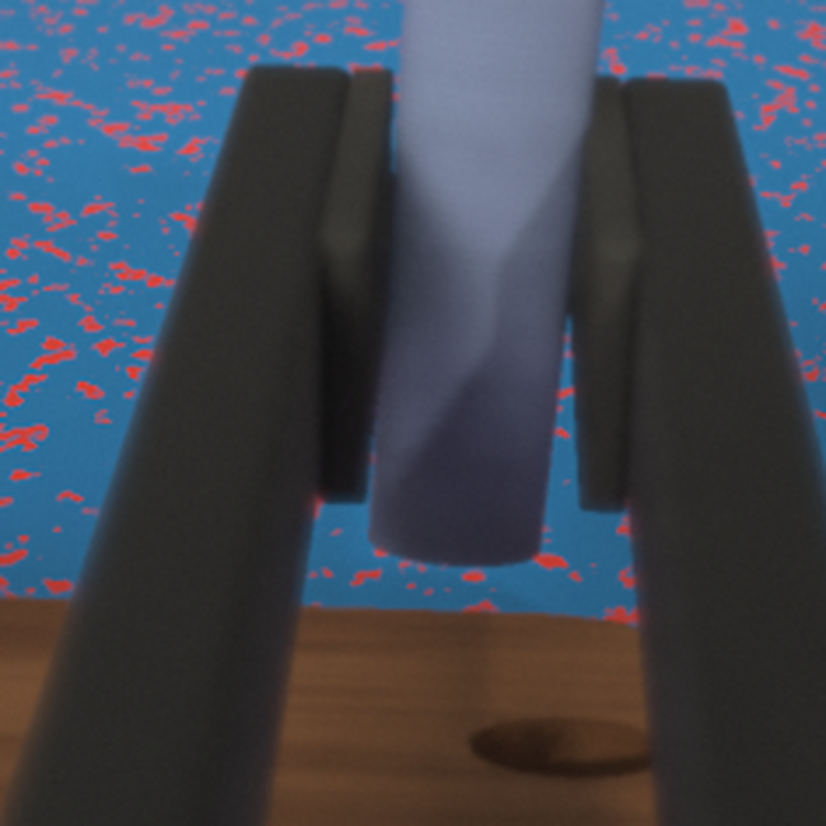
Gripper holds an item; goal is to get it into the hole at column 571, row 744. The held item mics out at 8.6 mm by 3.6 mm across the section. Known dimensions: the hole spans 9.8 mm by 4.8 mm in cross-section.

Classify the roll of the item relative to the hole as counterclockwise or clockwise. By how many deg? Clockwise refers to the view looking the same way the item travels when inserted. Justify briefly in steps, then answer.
Across its bottom, its midline runs from (370, 537) to (538, 550)
Matched to the hole, that would run from (370, 537) to (538, 550)
So it's rolled about 0°
=> 0 deg

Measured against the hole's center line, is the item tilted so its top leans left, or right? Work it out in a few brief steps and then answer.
Bottom at (454, 543)
20 mm back along its center line: (487, 187)
If it were straight, that would be at (465, 168)
The difference has a component of 23.7 px right
At about 22.06 px/mm, that's 23.7 / 22.06 = 1.1 mm
Its top leans asin(1.1 / 20) = 3° that way, so its bottom points left
=> right

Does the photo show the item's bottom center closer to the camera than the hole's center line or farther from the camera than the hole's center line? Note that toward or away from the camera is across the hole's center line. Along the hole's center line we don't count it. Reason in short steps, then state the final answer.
Bottom at (454, 543), hole at (571, 744)
Gap along the axis ≈ 7.9 mm
Pushed straight in, it lands at (450, 676)
Its miss has a component of 62.4 px farther from the camera
Scale that way ≈ 12.25 px/mm
Offset = 62.4 / 12.25 = 5.1 mm
=> farther

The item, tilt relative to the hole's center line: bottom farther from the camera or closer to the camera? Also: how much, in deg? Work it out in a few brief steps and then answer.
If it were straight, the item would be seen about 58° from end-on
It's seen about 53° from end-on
Its top leans 58 - 53 = 5° closer to the camera, so its bottom points farther from the camera
=> farther, 5 deg

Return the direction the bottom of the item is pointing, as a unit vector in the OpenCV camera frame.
[-0.08, 0.88, 0.47]
